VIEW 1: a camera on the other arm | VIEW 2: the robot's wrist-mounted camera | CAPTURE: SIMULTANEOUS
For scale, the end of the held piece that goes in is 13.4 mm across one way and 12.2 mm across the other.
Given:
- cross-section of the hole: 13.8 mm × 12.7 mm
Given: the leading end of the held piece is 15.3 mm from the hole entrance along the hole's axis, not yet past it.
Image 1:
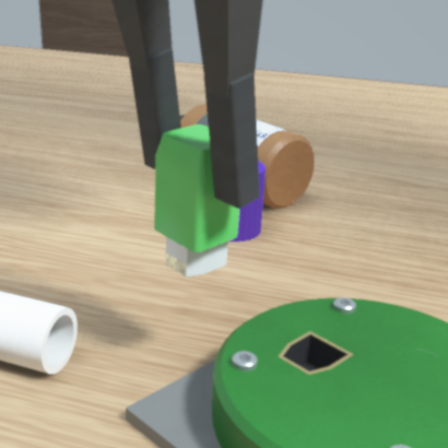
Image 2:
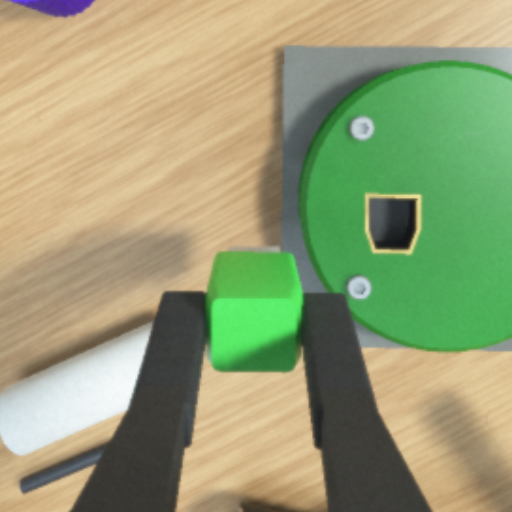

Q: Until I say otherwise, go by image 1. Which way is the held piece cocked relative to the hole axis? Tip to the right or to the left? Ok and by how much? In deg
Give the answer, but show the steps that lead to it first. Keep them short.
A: Tip at (193, 263)
30 mm back along its center line: (199, 161)
If it were straight, that would be at (196, 160)
The difference has a component of 3.3 px to the right
At about 3.88 px/mm, that's 3.3 / 3.88 = 0.9 mm
Its back end leans asin(0.9 / 30) = 2° that way, so its tip points to the left
Final answer: Left, 2°
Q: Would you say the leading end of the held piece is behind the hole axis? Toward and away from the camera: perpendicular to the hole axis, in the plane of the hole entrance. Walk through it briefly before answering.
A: Image 1: tip at (193, 263), hole at (312, 353)
Image 2: tip at (253, 273), hole at (392, 223)
Let g be the gap along the axis, d the offset away from image 1's camera, and s the offset to the right in image 1
s ≈ -33.5 mm
In image 1 it looks 19.9 mm out along the axis: 0.83 g + 0.56 d + 0.06 s = 19.9
In image 2 it looks -12.7 mm out along the axis: 0.28 g - 0.96 d + 0.03 s = -12.7
Solving: g = 15.2 mm, d = 16.6 mm
Final answer: Yes
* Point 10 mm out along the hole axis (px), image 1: (316, 321)
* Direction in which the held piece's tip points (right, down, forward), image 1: [-0.05, 0.88, 0.47]
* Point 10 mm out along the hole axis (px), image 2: (400, 232)
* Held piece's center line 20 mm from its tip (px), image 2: (253, 302)
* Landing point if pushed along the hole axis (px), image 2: (255, 256)
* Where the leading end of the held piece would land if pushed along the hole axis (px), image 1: (192, 311)
